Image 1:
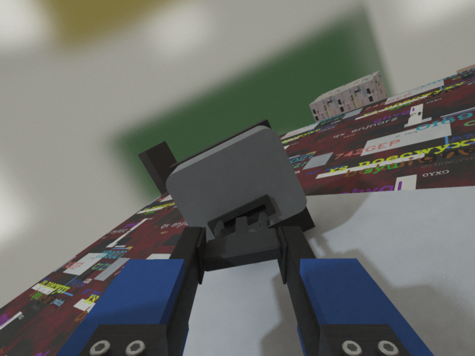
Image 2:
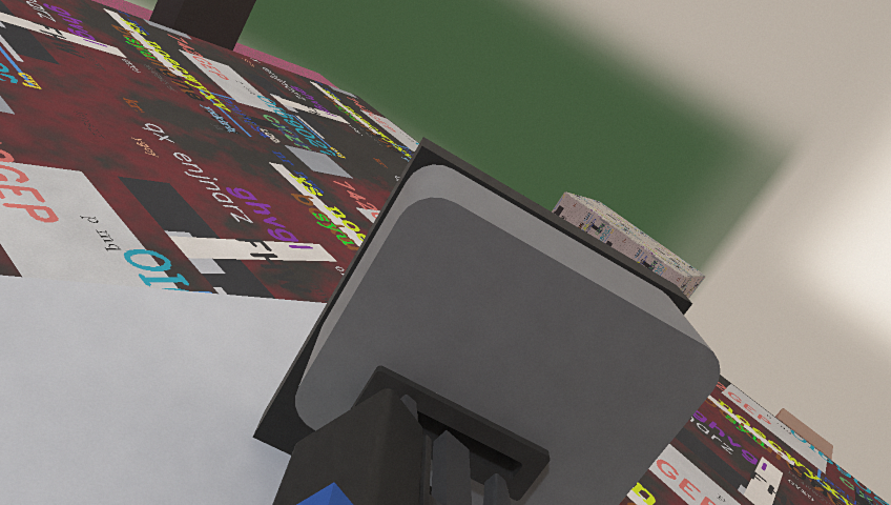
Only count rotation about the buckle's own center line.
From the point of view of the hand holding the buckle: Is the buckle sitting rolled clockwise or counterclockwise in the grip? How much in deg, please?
11.2° counterclockwise

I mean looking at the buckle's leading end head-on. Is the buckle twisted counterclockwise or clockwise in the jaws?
clockwise
